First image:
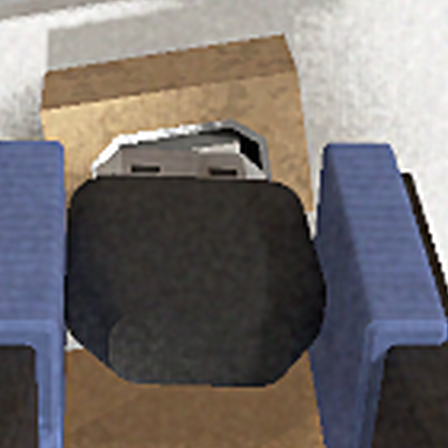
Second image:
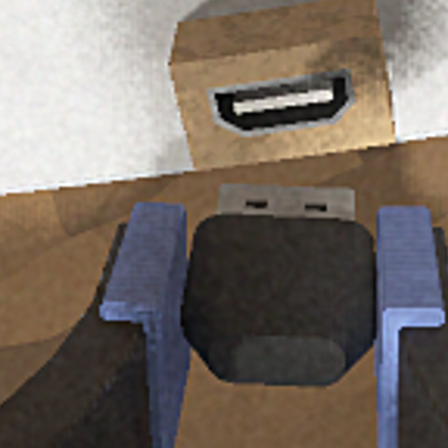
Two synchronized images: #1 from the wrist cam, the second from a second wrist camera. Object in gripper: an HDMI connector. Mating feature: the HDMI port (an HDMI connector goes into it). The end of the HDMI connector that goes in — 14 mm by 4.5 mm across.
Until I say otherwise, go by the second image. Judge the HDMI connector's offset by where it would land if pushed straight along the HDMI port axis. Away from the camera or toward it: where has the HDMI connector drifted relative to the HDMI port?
Away from it
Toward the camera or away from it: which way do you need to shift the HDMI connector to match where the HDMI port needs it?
Toward
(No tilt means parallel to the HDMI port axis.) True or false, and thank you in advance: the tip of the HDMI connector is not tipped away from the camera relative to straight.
False
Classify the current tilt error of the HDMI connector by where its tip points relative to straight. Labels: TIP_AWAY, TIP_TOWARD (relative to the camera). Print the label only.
TIP_AWAY
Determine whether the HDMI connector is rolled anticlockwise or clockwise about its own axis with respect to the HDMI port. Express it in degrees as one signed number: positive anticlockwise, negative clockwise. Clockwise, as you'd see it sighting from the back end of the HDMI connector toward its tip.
-12.2
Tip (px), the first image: (179,174)
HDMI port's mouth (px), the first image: (180,161)
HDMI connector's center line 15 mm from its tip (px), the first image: (190,259)
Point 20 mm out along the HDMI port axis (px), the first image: (191,256)
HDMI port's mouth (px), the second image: (283,104)
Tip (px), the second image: (286,203)
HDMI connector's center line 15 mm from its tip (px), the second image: (281,282)
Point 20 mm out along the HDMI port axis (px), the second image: (277,200)
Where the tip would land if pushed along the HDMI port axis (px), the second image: (290,138)
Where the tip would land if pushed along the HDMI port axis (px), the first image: (172,116)
